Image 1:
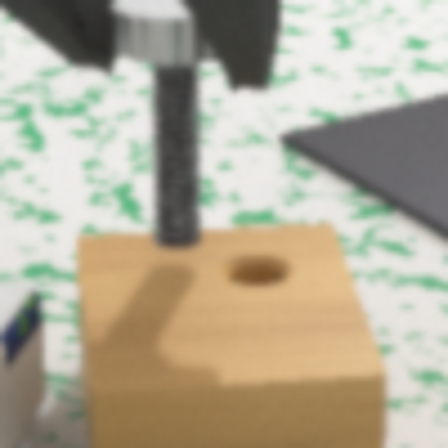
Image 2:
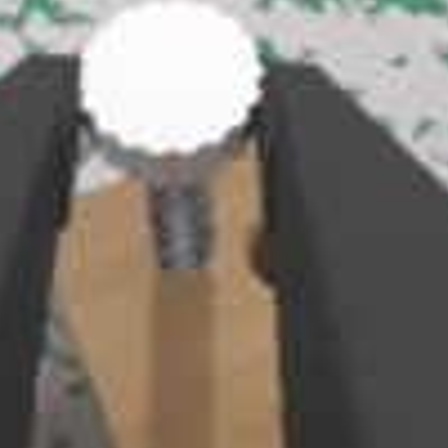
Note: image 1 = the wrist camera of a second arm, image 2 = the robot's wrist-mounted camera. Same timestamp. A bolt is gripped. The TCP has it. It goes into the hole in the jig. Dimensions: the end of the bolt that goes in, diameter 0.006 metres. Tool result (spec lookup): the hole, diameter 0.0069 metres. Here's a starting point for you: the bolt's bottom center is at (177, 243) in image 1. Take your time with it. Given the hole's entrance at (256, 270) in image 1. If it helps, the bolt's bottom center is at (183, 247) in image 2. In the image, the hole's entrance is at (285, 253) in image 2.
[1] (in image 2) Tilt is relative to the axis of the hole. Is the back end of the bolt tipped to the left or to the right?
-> left
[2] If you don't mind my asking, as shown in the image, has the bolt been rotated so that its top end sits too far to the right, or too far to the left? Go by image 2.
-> Its top end sits 1.9° too far to the left.
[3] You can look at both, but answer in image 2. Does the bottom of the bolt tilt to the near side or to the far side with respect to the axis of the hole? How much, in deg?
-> 6.9° to the near side
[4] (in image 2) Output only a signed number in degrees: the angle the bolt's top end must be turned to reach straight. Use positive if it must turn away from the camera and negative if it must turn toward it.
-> -6.9
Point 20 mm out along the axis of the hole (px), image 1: (256, 111)
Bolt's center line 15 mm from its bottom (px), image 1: (176, 119)
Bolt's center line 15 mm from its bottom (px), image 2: (176, 163)
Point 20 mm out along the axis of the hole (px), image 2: (295, 166)
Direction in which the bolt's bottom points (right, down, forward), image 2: [0.10, 0.67, 0.74]
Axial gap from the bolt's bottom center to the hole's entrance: 2.6 mm
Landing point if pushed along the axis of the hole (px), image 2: (183, 257)
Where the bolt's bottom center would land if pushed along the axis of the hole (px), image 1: (177, 263)
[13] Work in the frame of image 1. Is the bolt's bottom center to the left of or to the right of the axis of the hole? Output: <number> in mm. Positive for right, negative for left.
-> -9.2
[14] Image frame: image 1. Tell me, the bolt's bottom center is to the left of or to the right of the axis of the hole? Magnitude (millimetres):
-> 9.2 mm left
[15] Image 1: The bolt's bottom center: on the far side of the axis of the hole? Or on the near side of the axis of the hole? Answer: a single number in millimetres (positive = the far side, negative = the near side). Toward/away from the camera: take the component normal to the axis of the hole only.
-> 2.0
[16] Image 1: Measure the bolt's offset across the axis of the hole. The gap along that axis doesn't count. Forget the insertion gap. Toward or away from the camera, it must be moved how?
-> Toward the camera
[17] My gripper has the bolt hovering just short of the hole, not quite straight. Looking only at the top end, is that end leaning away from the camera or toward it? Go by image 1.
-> Away from the camera.
